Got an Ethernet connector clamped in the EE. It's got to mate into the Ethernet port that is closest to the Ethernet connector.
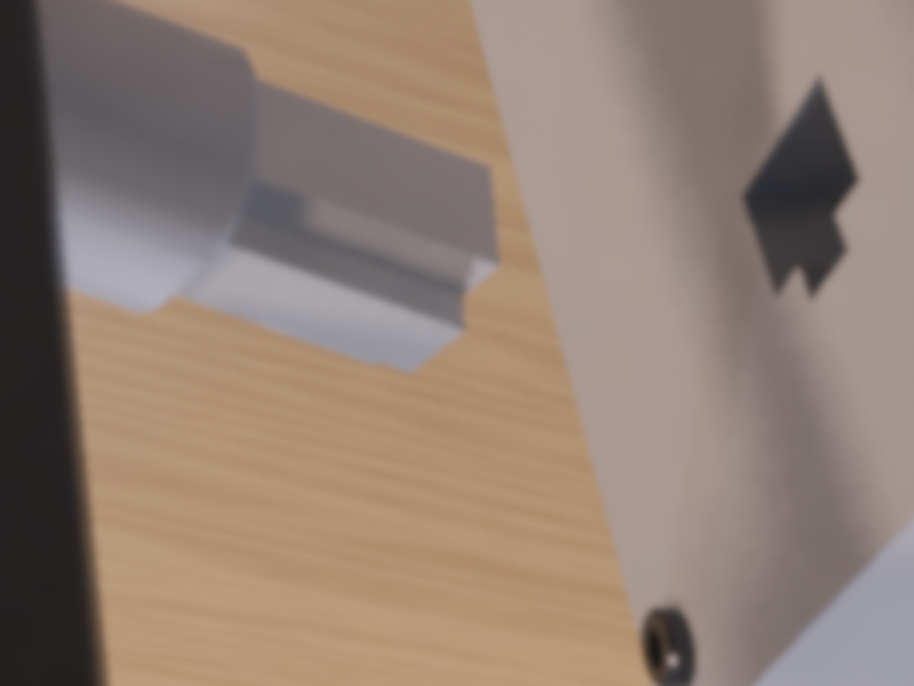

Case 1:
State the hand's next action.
Tilt the Ethernet connector's back end 19° toward the bottom of the picture and 13° away from the viewer, pivoting on its tip. Move the Ethernet connector 4 mm toward the top of the picture and 3 mm toward the viewer. Then slide it straight in.

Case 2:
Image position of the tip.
(435, 269)

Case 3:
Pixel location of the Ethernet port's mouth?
(797, 188)

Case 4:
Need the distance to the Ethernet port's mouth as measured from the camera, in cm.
12.9 cm

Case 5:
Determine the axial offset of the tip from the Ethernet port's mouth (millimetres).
19 mm

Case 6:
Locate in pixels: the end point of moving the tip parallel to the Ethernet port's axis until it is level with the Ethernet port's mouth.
(778, 269)

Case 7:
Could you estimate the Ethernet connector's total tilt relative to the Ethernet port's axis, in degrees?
23°
